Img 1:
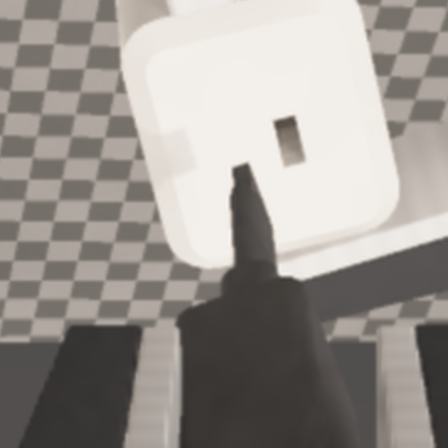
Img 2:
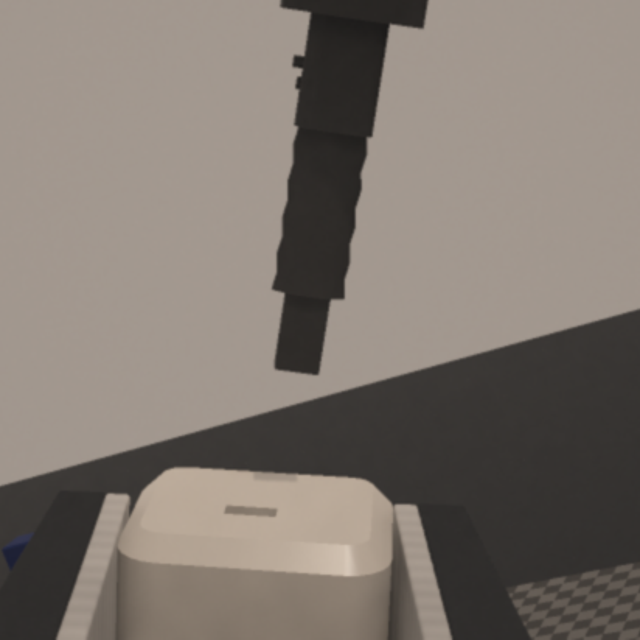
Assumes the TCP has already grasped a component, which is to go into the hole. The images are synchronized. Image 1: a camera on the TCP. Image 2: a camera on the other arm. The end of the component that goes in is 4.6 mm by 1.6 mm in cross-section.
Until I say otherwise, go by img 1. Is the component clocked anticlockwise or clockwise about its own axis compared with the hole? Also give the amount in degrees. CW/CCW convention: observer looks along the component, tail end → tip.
anticlockwise, 7 degrees

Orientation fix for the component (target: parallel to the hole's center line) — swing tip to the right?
no

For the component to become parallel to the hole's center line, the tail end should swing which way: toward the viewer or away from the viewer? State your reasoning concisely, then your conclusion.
If it were straight, the component would be seen about 28° from end-on
It's seen about 22° from end-on
Its tail end leans 28 - 22 = 6° toward the viewer, so its tip points away from the viewer
=> away

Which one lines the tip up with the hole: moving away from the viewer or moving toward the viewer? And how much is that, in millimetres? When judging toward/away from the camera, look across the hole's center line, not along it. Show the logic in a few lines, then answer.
Img 1: tip at (248,185), hole at (289,141)
Img 2: tip at (296,370), hole at (250,511)
Let g be the gap along the axis, d the offset away from img 1's camera, and s the offset to the right in img 1
s ≈ -4.4 mm
In img 1 it looks 2.9 mm out along the axis: 0.46 g + 0.89 d + 0.02 s = 2.9
In img 2 it looks 14.0 mm out along the axis: 0.93 g + 0.04 d - 0.36 s = 14.0
Solving: g = 13.5 mm, d = -3.6 mm
=> away, 3.6 mm

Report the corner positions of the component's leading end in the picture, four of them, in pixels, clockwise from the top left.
(231,165), (248,159), (266,205), (248,211)

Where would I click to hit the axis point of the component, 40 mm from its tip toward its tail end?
(267,401)

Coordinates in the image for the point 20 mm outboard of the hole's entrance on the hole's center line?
(314,247)

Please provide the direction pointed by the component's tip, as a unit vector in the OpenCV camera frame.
[-0.04, -0.26, 0.97]

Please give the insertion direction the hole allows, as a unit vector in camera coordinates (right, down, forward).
[-0.10, -0.35, 0.93]

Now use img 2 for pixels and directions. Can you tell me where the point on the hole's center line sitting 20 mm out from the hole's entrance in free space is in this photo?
(257,315)

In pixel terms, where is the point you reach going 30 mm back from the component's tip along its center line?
(341,75)

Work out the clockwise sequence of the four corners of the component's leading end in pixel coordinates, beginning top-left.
(273,365), (317,371), (318,375), (274,369)

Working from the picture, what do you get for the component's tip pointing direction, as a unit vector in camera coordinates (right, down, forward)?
[-0.15, 0.98, 0.14]

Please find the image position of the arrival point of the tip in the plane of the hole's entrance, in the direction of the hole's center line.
(291,497)

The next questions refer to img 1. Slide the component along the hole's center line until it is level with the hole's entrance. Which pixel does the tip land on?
(235,117)

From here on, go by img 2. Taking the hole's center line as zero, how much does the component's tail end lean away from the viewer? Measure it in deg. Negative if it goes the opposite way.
1
